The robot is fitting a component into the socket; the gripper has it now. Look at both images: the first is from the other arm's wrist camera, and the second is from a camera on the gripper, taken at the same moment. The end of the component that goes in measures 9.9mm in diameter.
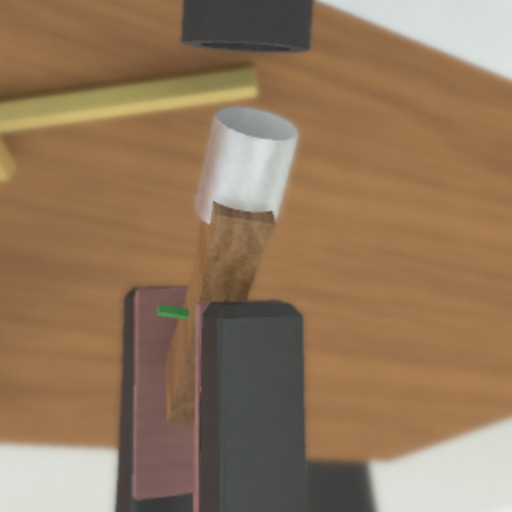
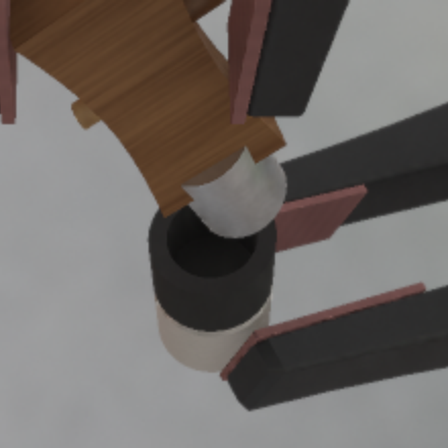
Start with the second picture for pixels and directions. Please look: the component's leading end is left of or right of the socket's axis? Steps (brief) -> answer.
Tip at (244, 197), socket at (211, 237)
Gap along the axis ≈ 8.6 mm
Pushed straight in, it lands at (242, 237)
Its miss has a component of 31.0 px right
Scale that way ≈ 8.68 px/mm
Offset = 31.0 / 8.68 = 3.6 mm
=> right
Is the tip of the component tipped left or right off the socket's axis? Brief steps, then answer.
Tip at (244, 197)
30 mm back along its center line: (121, 33)
If it were straight, that would be at (250, 5)
The difference has a component of 129.9 px left
At about 11.74 px/mm, that's 129.9 / 11.74 = 11.1 mm
Its tail end leans asin(11.1 / 30) = 22° that way, so its tip points right
=> right
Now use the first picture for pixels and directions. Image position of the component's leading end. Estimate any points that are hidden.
(257, 122)
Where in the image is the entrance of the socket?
(245, 47)
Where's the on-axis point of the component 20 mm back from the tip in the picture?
(220, 272)
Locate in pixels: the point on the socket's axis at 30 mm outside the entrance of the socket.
(230, 301)
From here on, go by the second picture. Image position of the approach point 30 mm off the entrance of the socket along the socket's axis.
(208, 71)
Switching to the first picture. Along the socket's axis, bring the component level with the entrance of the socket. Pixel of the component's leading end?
(261, 45)
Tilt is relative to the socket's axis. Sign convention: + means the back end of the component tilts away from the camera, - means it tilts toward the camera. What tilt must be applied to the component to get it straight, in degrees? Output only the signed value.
-20
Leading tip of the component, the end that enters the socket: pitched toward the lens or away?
Toward the lens
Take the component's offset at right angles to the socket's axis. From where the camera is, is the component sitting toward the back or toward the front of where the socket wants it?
front
